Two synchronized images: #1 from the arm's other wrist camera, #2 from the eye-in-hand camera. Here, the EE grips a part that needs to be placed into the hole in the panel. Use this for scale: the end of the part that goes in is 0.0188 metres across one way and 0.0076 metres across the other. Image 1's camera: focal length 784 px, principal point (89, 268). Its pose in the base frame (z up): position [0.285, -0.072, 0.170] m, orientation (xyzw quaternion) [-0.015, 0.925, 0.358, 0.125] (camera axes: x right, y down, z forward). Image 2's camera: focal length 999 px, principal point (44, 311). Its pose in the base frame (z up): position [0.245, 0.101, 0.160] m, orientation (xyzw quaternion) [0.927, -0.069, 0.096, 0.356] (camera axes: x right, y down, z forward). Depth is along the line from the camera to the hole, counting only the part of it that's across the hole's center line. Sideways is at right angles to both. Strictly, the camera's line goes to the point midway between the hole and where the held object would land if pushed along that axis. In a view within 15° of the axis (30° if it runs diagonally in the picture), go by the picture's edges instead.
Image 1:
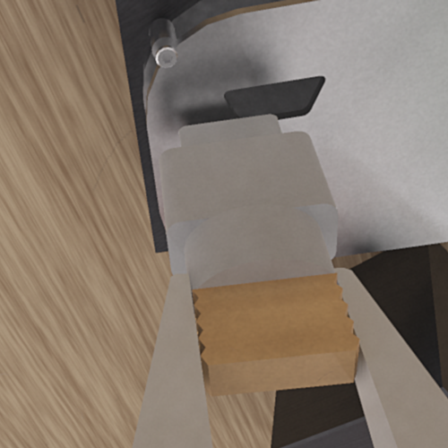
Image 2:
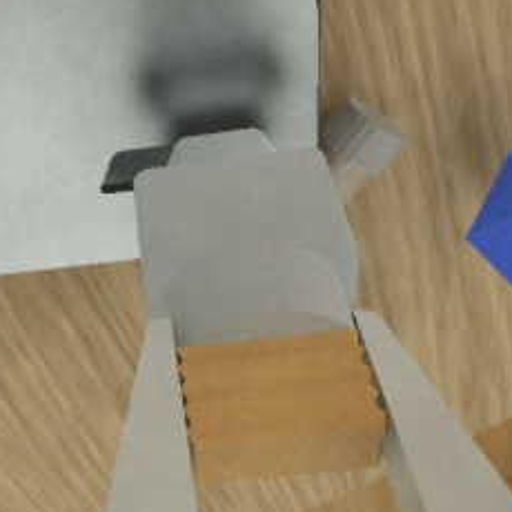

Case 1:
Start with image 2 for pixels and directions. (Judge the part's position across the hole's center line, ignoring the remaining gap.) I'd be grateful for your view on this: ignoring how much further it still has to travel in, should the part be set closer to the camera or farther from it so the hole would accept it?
farther
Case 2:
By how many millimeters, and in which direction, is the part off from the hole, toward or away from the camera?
3.5 mm toward the camera
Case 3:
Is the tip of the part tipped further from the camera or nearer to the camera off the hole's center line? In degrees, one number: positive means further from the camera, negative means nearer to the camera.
+2
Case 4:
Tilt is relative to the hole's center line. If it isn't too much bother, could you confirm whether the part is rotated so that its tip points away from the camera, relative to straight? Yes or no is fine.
Yes
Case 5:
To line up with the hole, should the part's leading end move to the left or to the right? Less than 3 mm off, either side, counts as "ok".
Left
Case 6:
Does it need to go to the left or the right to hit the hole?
left
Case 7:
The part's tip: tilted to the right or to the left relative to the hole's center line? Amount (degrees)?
1 deg left
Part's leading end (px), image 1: (227, 136)
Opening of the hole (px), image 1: (274, 102)
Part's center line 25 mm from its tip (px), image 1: (245, 215)
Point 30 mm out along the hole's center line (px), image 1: (309, 189)
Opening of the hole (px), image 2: (157, 167)
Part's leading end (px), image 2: (219, 152)
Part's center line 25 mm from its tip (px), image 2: (242, 254)
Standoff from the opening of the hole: 3.5 mm
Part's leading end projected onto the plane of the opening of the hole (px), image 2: (217, 139)
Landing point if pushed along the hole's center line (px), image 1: (225, 127)
